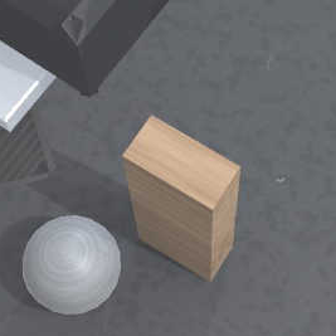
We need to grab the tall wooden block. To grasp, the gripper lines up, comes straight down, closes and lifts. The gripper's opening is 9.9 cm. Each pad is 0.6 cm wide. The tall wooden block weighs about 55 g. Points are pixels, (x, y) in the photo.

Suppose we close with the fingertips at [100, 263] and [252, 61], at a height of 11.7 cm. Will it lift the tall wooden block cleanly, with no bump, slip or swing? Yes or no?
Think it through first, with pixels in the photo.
Way in: clear.
Between the pads: nothing. They close 0.6 cm short of it.
Answer: No
